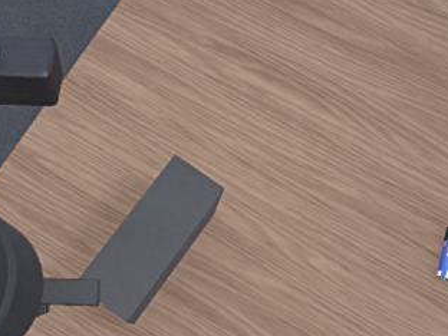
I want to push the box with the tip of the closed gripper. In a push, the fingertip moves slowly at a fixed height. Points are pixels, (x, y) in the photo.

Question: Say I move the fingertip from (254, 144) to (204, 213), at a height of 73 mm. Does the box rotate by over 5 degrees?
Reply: Yes

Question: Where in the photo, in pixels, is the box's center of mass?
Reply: (153, 244)

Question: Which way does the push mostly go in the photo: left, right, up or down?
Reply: down
